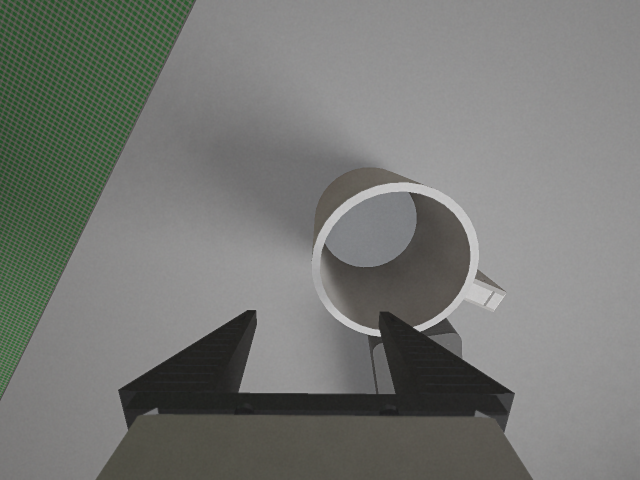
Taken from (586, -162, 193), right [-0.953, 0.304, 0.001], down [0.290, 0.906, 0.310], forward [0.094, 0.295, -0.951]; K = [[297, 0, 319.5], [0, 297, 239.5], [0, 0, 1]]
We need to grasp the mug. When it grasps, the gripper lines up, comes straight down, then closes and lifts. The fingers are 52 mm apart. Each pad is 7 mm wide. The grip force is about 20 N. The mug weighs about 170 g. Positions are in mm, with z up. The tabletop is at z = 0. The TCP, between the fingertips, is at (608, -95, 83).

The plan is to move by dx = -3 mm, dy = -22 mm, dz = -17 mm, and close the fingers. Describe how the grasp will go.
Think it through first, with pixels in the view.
Open fingertips: (253, 254) and (366, 256)
Their height above the table: 66 mm
Way in: clear.
The fingers overlap it by 11 mm from their tips.
Width at the pads: 4 mm
Once gripped, the pads press on it head-on.
Weight: about 170 g
Center of mass: (385, 239), 39 mm horizontally from the middle of where it's gripped
The pads can hold that.
Answer: It's held firmly, and lifts cleanly.

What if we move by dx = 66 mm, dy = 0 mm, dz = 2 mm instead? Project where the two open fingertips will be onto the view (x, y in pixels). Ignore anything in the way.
(115, 360) and (234, 361)

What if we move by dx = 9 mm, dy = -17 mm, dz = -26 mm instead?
(237, 265) and (342, 266)
